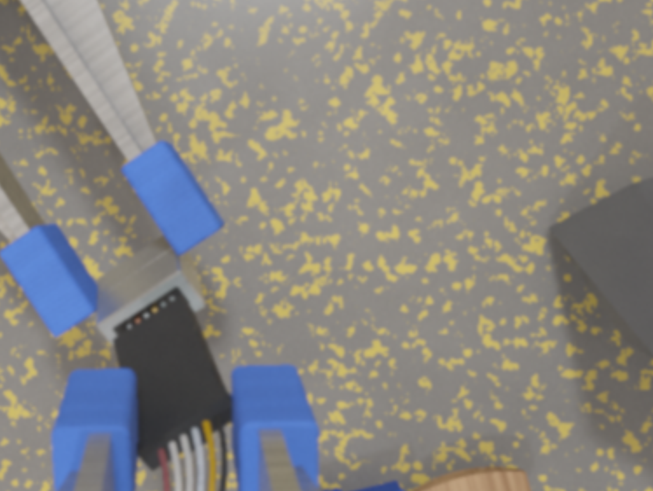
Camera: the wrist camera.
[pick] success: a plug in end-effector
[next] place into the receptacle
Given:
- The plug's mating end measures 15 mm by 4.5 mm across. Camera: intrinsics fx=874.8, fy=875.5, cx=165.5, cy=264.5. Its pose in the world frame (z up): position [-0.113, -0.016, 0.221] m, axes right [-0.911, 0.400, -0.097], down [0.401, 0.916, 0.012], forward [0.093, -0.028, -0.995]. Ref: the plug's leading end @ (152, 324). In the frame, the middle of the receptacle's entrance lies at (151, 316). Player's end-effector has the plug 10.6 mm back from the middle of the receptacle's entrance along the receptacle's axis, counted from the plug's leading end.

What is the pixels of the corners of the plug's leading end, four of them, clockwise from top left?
(111, 338), (181, 293), (194, 309), (124, 354)

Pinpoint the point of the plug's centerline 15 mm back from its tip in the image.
(169, 374)

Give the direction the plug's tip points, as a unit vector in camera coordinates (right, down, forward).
[-0.20, -0.49, 0.85]

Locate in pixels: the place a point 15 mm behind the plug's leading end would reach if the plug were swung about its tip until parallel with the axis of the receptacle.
(157, 363)

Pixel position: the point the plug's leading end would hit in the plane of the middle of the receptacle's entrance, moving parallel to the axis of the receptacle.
(149, 300)

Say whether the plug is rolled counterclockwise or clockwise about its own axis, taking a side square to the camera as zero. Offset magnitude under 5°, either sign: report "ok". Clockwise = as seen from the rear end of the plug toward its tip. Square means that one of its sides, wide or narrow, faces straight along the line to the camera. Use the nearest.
Counterclockwise

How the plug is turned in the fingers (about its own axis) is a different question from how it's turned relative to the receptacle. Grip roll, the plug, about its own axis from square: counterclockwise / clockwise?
Counterclockwise

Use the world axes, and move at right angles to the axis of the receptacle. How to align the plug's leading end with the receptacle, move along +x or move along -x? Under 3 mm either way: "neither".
neither

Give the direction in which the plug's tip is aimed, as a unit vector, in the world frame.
[0.06, -0.55, -0.83]

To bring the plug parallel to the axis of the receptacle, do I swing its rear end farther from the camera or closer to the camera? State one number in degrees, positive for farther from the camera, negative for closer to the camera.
-9

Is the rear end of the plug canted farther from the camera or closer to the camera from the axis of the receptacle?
Farther

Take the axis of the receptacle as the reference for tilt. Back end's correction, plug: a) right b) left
b

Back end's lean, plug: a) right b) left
a

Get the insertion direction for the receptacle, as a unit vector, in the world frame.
[0.00, -0.38, -0.92]

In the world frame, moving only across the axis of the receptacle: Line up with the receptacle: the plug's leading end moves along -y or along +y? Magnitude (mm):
2.9 mm +y

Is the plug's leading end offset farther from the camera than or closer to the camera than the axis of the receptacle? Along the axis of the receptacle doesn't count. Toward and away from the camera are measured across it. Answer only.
Closer

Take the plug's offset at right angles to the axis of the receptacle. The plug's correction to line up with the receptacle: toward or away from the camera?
Away

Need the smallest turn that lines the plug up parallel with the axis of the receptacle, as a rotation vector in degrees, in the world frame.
[11, 3, -1]
